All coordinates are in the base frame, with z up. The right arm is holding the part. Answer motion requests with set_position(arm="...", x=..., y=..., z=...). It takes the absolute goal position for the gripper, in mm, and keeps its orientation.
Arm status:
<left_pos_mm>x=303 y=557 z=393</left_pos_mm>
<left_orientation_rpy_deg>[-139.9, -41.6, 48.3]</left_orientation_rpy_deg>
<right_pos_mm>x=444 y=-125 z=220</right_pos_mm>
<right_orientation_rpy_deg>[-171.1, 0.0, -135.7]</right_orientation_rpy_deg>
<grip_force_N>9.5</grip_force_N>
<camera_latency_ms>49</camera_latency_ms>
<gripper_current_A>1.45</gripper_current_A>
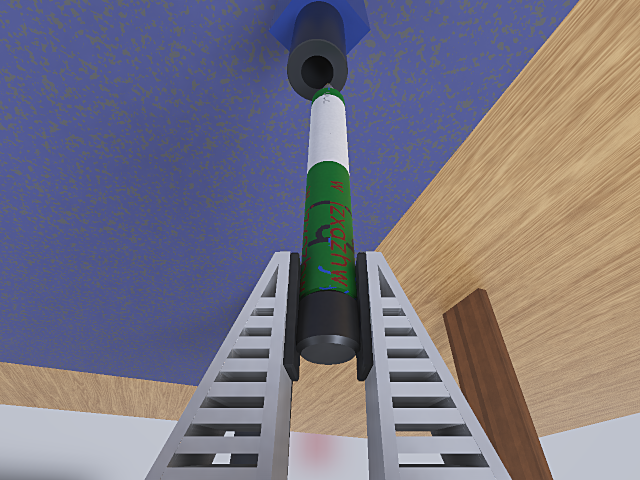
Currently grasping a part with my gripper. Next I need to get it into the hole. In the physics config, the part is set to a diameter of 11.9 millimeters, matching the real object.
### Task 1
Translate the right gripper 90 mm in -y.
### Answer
set_position(arm="right", x=444, y=-215, z=220)
